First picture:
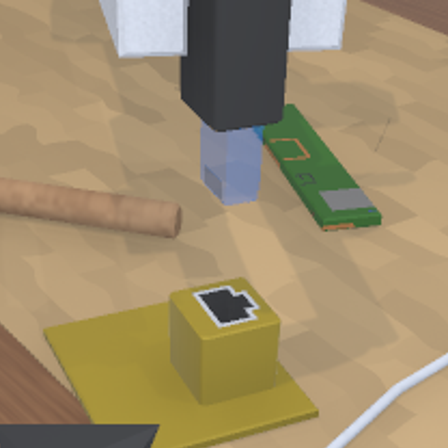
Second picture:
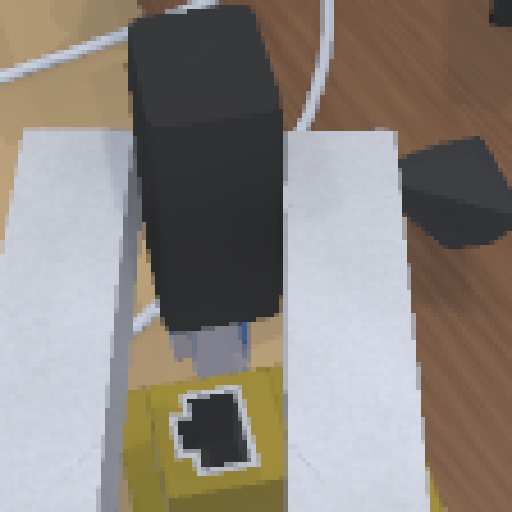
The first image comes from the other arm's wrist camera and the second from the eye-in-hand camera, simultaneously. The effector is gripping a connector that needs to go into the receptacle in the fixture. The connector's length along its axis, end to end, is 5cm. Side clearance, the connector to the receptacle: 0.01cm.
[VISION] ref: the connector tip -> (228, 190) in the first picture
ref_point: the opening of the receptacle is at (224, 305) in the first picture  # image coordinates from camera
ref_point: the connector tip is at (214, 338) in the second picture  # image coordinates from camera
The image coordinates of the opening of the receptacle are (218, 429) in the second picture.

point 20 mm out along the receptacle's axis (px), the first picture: (227, 217)
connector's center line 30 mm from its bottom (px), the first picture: (233, 20)
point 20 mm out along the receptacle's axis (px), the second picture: (214, 359)
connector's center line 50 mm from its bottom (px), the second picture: (202, 64)
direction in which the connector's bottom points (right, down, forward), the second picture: [-0.01, 0.78, 0.63]
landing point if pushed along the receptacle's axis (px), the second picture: (219, 430)
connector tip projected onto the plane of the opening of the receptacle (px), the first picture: (223, 305)

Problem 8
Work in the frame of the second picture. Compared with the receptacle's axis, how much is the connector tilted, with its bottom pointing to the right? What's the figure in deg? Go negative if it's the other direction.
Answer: 0

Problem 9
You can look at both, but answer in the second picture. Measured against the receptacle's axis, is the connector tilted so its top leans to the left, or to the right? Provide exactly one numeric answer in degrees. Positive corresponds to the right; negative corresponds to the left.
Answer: 0
